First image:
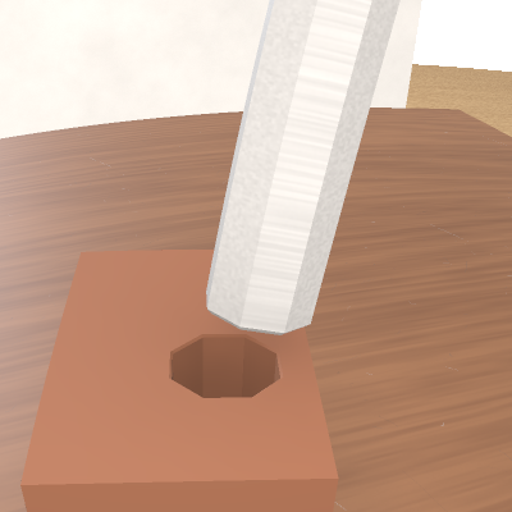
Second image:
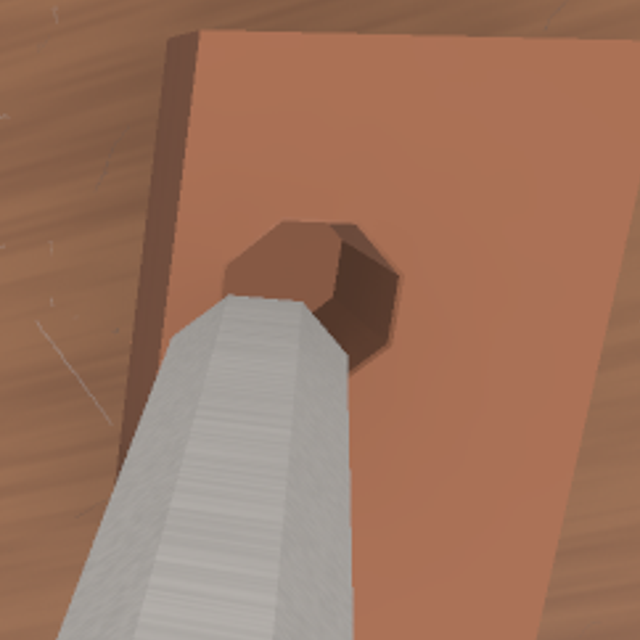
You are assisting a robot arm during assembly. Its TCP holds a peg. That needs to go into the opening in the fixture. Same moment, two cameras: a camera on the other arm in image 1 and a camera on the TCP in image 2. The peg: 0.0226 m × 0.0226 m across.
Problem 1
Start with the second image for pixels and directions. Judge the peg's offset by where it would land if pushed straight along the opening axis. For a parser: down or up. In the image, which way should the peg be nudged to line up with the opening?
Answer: up

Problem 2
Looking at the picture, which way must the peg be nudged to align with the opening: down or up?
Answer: Up

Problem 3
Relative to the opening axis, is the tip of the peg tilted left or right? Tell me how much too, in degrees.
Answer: Right, 9 deg

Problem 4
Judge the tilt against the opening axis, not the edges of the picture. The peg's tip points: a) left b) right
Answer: b

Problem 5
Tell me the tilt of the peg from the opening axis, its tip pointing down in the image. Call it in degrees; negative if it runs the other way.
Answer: -5
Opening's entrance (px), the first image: [225, 363]
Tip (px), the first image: [256, 312]
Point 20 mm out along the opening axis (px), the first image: [228, 282]
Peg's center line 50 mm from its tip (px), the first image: [310, 89]
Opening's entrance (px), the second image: [306, 305]
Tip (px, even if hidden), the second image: [253, 375]
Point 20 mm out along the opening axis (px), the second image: [333, 331]
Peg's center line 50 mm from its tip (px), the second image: [228, 512]
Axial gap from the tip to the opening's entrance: 8 mm
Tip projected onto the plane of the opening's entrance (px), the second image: [246, 364]
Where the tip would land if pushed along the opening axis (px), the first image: [254, 341]

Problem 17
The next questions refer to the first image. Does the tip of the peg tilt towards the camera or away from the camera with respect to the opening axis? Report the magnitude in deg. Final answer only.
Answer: Towards, 6 deg

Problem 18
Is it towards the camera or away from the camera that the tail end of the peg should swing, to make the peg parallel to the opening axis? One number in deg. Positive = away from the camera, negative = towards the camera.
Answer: -6
